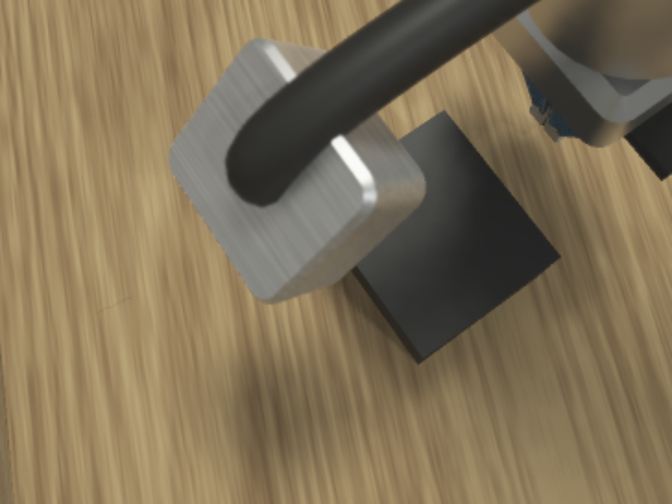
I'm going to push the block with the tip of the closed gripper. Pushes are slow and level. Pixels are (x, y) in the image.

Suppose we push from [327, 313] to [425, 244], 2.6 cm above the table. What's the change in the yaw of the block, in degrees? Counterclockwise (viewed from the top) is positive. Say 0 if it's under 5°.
0
